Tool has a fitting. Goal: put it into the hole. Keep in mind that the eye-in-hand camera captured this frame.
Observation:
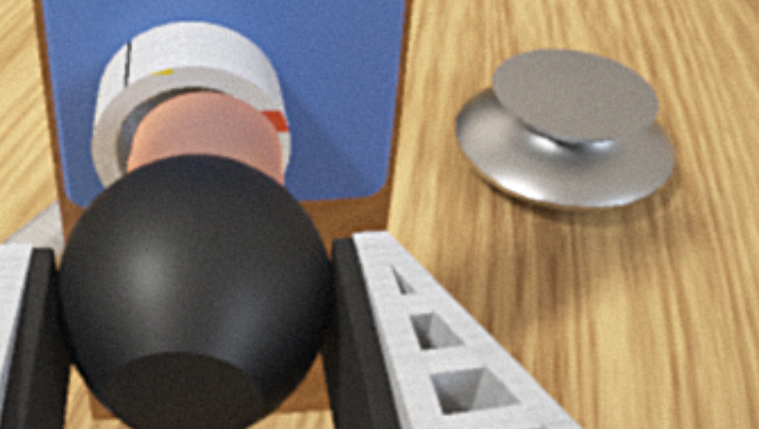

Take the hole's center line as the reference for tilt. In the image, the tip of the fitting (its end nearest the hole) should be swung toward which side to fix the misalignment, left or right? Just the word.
left

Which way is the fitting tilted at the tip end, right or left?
Right

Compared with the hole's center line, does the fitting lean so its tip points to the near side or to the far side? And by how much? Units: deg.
0°

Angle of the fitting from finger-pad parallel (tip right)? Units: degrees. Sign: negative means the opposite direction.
5

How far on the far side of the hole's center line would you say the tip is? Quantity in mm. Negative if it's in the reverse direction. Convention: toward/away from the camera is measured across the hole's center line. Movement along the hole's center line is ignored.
-3.0

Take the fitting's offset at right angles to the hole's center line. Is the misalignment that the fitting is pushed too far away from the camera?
No

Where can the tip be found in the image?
[207, 152]

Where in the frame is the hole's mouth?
[191, 151]

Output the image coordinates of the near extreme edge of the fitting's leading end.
[205, 92]

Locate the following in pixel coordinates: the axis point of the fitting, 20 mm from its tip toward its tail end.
[197, 266]

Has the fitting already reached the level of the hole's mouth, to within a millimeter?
no

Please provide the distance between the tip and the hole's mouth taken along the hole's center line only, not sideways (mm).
4.5 mm

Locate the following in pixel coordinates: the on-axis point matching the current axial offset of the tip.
[192, 173]

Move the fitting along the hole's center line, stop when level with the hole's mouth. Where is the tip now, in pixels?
[206, 131]
